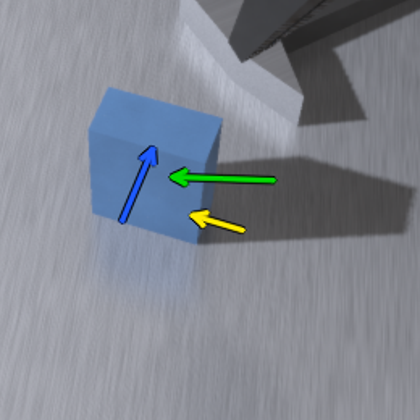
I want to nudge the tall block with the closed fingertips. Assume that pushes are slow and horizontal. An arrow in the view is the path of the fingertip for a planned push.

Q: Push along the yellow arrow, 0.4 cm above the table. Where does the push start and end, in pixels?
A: From [242, 230] to [192, 215]

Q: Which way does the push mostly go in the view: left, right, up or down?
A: left

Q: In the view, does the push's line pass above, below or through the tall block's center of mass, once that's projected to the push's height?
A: Through it

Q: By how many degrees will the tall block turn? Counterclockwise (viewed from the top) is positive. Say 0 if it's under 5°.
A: 0
